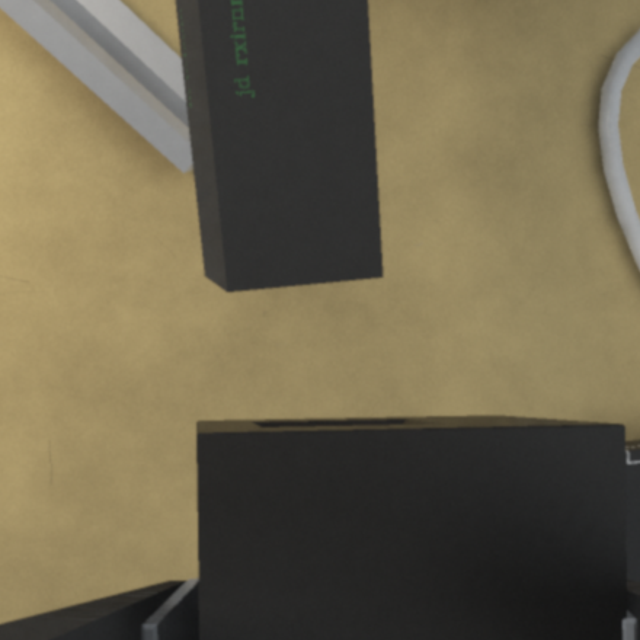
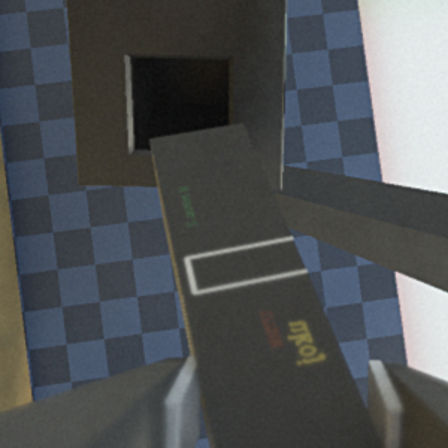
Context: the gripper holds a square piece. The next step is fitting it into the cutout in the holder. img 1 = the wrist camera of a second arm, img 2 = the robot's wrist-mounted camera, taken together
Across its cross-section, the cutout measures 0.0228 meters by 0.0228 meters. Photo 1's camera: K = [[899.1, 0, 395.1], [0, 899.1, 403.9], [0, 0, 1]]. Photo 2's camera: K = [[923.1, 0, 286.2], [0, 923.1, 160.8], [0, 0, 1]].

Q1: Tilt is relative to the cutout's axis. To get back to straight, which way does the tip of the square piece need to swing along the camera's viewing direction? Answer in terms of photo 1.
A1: Toward the camera
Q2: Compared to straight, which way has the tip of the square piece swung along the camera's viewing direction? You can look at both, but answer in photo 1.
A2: Away from the camera
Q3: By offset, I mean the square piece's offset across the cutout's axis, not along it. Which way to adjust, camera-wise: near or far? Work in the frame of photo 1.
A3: Far.
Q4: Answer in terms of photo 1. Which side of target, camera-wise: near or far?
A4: Near.
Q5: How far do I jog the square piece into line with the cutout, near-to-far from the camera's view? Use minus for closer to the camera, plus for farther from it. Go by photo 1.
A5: +8.1 mm
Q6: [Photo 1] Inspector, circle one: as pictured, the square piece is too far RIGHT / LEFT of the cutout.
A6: Left
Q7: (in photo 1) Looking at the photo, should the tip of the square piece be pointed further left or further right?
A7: It should be pointed further left.
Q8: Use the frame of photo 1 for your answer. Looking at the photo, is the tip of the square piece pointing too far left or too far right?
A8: It's pointing too far right.
